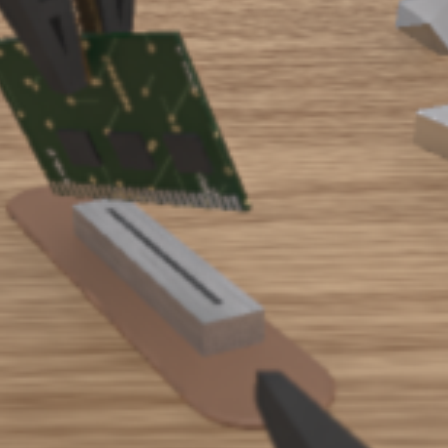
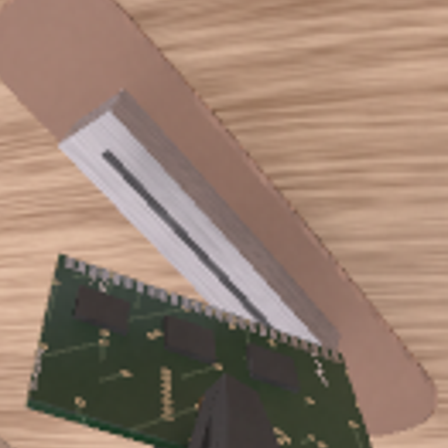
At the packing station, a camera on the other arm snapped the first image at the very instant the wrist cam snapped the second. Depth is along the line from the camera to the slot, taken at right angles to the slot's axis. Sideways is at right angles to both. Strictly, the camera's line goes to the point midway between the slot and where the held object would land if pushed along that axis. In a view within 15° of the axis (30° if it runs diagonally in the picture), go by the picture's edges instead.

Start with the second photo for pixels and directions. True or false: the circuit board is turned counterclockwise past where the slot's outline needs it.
True
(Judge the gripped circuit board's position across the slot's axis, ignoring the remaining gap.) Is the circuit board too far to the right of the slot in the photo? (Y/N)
Y
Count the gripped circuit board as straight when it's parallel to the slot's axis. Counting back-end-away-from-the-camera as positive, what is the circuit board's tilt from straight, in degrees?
-20.1 degrees
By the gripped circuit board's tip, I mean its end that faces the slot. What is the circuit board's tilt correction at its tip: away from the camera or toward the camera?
The tip needs 20.1° toward the camera.
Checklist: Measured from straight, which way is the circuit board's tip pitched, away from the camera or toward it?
The tip is pitched 20.1° away from the camera.
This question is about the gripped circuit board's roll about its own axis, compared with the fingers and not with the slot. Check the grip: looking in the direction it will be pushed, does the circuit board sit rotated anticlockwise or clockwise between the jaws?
It sits rotated anticlockwise between the jaws.
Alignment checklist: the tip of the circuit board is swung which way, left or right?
left
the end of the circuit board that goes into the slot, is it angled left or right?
left
